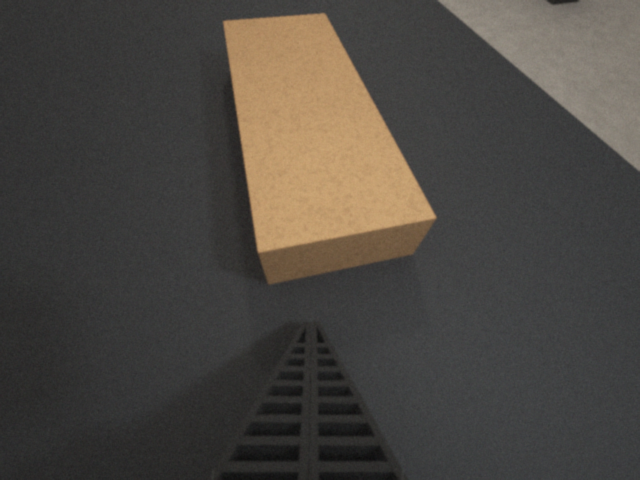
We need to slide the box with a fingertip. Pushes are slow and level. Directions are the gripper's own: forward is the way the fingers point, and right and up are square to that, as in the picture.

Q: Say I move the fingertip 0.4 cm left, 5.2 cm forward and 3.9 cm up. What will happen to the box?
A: It slides along with almost no turn.

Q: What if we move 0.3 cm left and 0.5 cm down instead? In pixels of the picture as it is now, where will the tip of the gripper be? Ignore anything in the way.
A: (303, 344)
